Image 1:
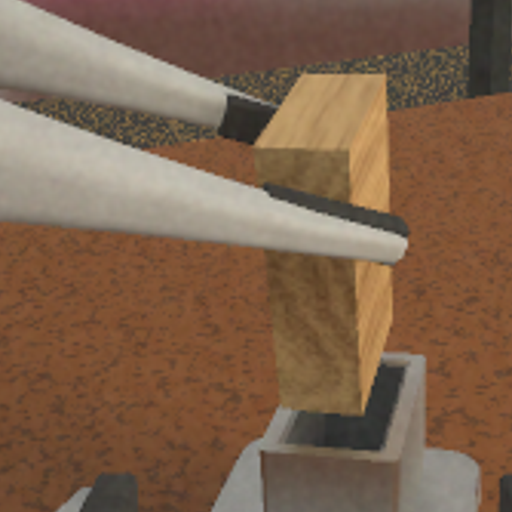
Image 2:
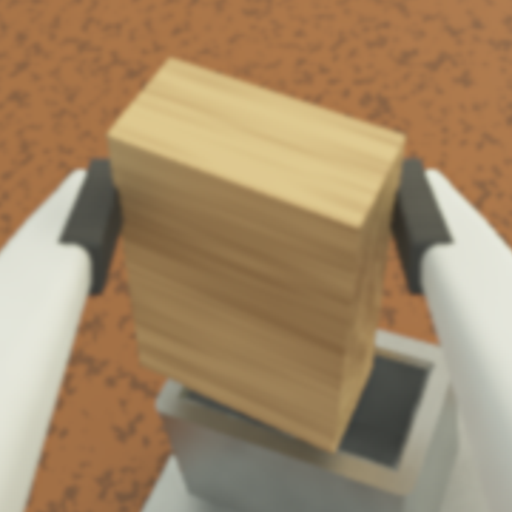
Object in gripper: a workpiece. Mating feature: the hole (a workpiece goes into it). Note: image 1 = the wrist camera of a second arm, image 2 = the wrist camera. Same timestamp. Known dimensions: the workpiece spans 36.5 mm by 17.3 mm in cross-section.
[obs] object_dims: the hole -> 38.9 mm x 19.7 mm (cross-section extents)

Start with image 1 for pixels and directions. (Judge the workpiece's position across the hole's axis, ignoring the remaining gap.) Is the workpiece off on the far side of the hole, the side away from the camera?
Yes

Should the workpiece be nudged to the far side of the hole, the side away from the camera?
No

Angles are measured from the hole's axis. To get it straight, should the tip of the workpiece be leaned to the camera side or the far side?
Lean it 9° to the camera side.

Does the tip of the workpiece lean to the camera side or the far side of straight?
It leans to the far side, by 9°.

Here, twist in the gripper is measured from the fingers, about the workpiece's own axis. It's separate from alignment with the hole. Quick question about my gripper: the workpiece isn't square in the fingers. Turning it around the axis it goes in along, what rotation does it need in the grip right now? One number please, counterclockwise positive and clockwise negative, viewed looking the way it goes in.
26°

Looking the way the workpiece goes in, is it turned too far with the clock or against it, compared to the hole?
With it

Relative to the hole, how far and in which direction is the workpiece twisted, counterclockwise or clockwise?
It's twisted 2° clockwise.

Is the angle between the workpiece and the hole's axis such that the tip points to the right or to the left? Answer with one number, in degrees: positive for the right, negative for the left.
2
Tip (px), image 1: (339, 361)
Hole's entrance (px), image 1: (348, 398)
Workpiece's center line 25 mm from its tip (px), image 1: (333, 262)
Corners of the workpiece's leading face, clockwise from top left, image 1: (320, 314), (392, 319), (362, 416), (281, 408)
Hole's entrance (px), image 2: (305, 380)
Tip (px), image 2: (256, 366)
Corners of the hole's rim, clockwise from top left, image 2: (231, 309), (428, 365), (393, 465), (184, 395)
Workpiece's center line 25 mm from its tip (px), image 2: (256, 281)
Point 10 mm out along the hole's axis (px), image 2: (298, 346)
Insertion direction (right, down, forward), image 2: [0.14, 0.78, 0.60]
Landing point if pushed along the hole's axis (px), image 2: (260, 383)
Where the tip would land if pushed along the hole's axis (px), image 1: (340, 382)
